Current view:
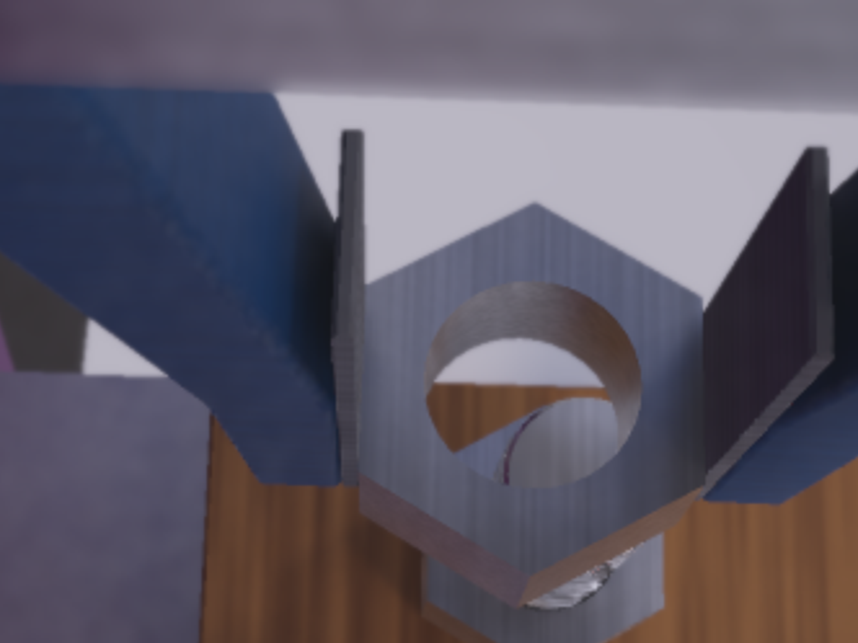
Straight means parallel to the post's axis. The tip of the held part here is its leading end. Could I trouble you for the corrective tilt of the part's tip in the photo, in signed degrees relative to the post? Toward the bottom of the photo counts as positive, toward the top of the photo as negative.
-2.8°

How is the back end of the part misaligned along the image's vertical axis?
Tilted up

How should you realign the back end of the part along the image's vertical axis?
Tilt it down

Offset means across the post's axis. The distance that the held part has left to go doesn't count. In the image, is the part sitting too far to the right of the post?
No

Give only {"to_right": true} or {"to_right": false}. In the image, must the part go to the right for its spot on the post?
{"to_right": true}

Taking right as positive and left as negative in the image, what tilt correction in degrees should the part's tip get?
-1.6°

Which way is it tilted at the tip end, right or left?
right
